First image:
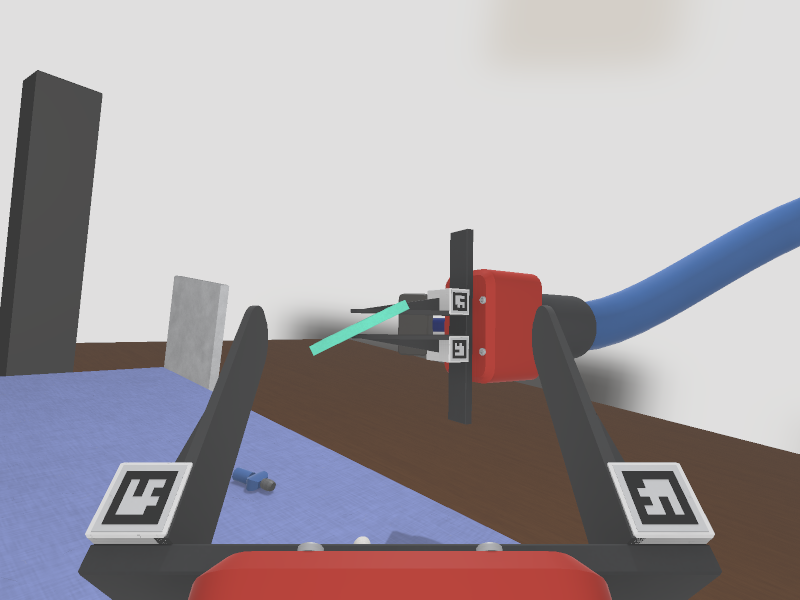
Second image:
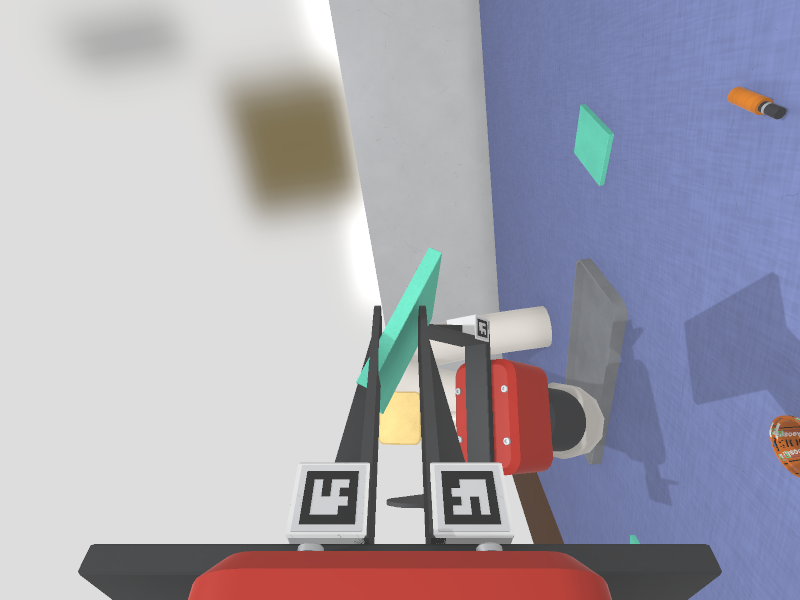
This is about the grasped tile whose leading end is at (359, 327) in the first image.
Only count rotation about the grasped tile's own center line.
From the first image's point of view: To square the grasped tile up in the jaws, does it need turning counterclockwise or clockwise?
Clockwise

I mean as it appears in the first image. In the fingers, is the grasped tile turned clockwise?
No

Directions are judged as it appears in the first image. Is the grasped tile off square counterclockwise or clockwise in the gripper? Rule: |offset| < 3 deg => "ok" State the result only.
Counterclockwise
